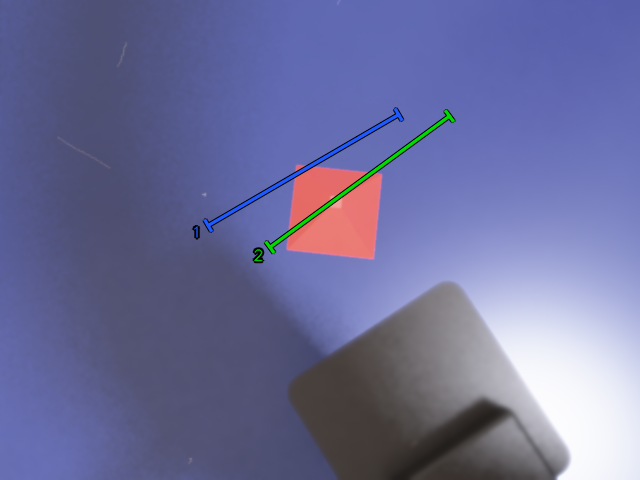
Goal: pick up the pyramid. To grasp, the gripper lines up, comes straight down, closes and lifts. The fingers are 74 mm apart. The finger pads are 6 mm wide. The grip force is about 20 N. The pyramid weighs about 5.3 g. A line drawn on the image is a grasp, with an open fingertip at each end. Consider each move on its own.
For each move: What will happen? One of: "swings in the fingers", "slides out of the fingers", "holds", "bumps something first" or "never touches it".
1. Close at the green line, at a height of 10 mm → slides out of the fingers
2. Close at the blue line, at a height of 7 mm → never touches it
